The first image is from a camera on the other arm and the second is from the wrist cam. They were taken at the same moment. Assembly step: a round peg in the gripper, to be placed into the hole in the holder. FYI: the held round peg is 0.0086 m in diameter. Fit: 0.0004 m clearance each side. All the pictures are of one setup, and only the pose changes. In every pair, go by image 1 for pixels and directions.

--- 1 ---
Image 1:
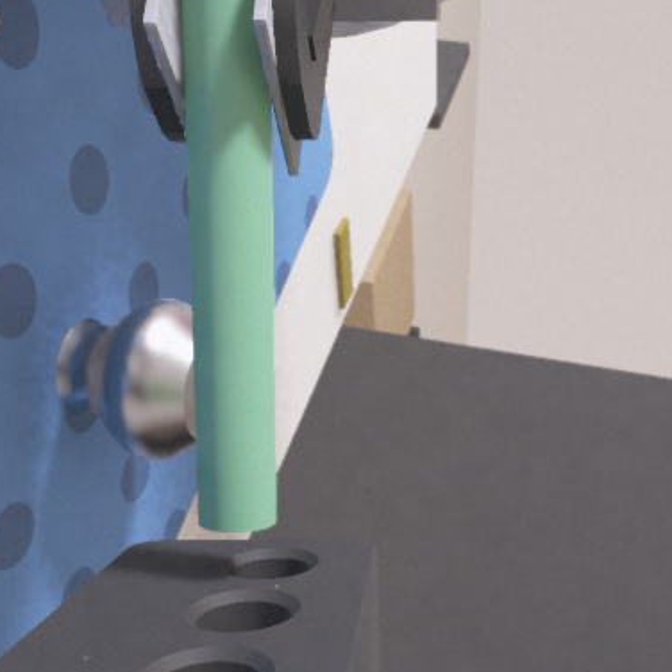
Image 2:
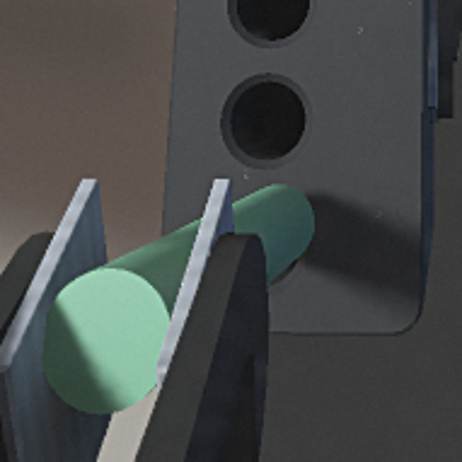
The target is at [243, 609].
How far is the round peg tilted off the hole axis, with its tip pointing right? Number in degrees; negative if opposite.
-2.0
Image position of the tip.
[237, 521]
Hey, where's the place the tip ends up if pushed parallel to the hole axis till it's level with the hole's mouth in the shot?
[240, 572]
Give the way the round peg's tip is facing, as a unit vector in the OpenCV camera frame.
[-0.02, 0.98, 0.20]
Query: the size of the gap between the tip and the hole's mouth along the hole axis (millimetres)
6.0 mm

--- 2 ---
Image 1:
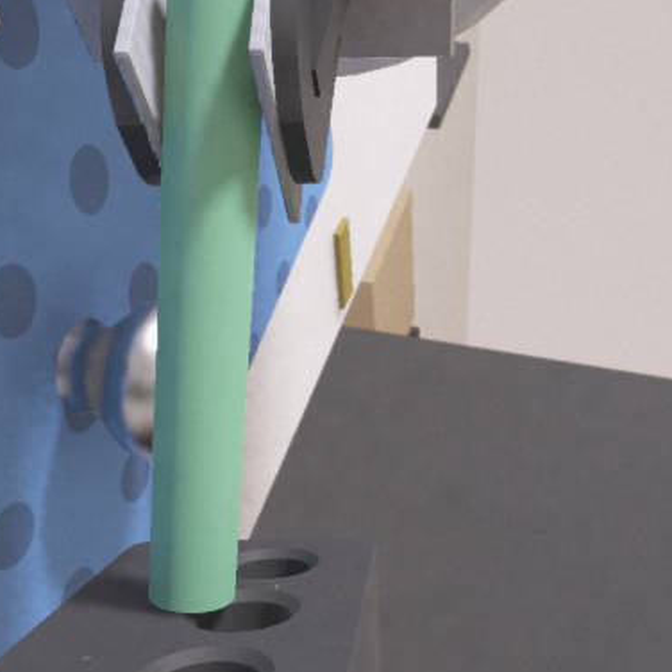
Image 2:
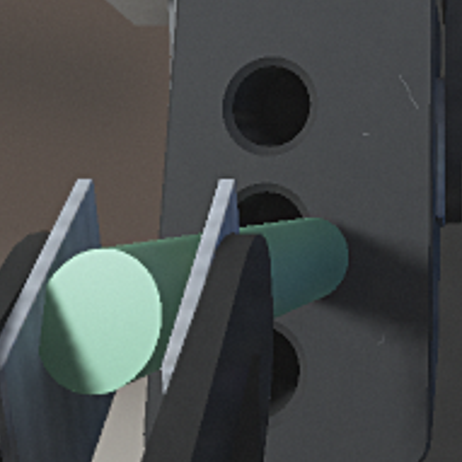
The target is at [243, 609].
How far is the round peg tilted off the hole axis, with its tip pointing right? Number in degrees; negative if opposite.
-6.0
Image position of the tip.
[192, 594]
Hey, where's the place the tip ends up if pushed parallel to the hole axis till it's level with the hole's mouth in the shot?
[192, 601]
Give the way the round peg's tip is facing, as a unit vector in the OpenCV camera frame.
[-0.10, 0.97, 0.24]
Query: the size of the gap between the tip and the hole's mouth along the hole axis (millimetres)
0.7 mm

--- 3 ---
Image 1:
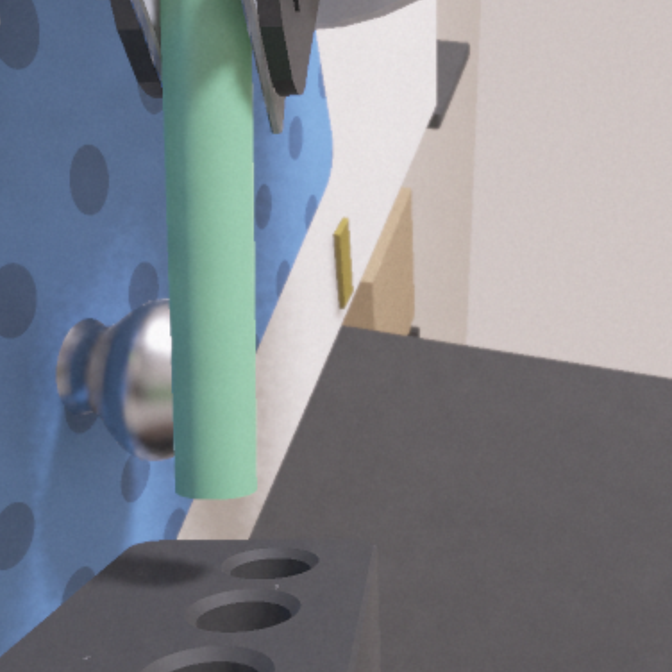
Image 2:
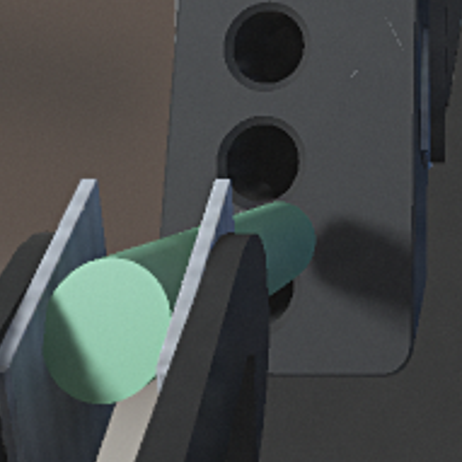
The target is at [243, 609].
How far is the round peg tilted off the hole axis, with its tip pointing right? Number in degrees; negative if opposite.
-2.2
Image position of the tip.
[216, 489]
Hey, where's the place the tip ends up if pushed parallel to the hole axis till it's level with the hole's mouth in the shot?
[222, 580]
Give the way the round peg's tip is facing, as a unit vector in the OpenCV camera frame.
[-0.03, 0.98, 0.20]
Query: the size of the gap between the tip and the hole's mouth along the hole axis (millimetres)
10.3 mm

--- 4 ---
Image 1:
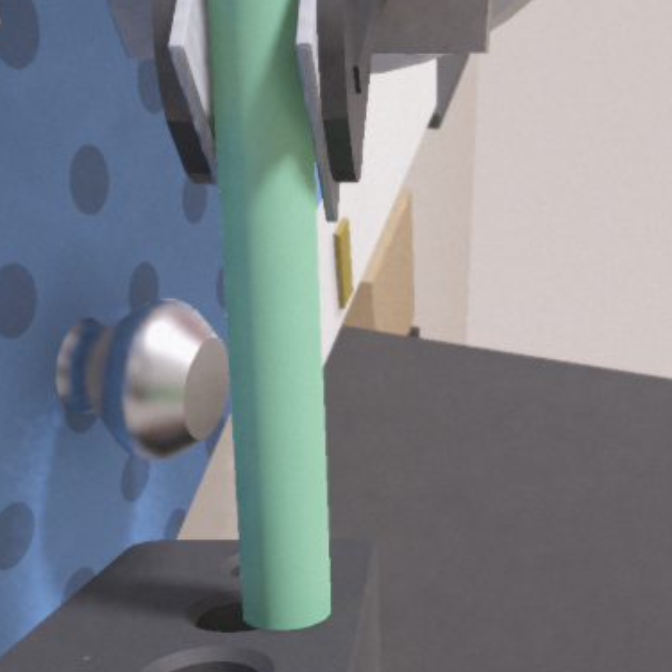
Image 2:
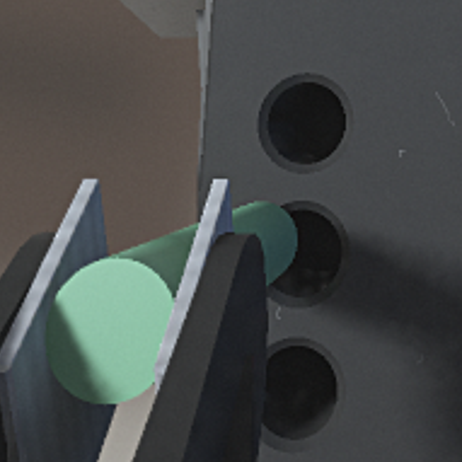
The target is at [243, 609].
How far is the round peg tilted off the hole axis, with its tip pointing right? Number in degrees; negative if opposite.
0.0
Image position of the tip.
[287, 612]
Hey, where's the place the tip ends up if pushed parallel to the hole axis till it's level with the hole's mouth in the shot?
[287, 613]
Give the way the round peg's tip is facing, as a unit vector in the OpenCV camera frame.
[0.01, 0.98, 0.20]
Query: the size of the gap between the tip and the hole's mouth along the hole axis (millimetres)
0.1 mm
